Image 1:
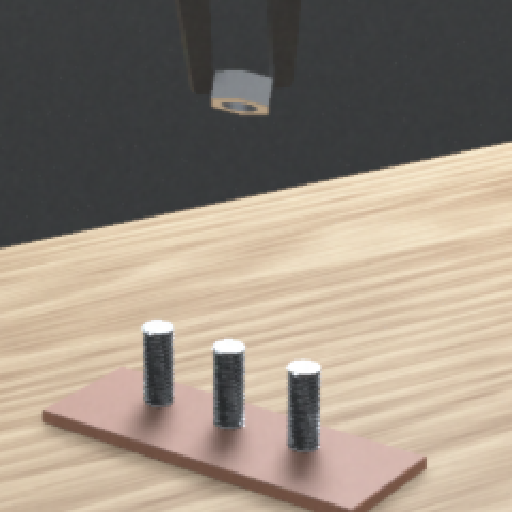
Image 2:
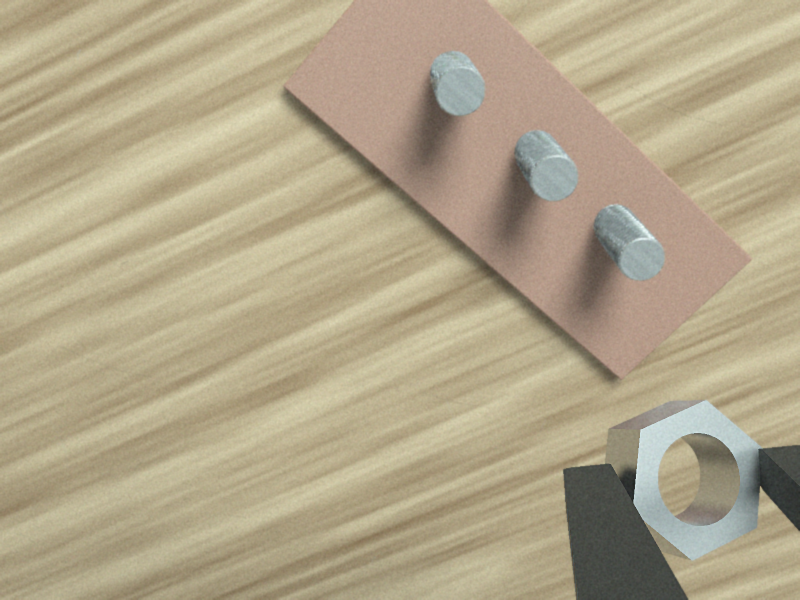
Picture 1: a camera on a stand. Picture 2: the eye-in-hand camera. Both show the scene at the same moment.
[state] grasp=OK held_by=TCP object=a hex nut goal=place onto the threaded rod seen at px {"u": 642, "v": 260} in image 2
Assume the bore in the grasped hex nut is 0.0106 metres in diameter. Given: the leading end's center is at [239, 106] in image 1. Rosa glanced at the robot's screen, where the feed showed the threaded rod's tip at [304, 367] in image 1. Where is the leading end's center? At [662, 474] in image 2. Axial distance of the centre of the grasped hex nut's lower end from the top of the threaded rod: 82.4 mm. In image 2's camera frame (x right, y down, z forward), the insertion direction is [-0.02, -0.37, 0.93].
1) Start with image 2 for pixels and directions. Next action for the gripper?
Tilt the hex nut's rear end 13 deg to the left and 28 deg toward the bottom of the picture, pivoting on its leading end. Move the hex nut 19 mm to the right. Then guide it straight on.
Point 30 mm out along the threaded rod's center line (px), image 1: [305, 273]
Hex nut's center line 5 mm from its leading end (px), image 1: [242, 90]
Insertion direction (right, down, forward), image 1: [0.07, 0.95, 0.29]
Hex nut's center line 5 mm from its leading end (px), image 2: [683, 477]
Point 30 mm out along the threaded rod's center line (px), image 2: [686, 315]
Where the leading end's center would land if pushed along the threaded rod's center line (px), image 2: [550, 258]
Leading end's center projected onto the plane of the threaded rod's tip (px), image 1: [238, 368]
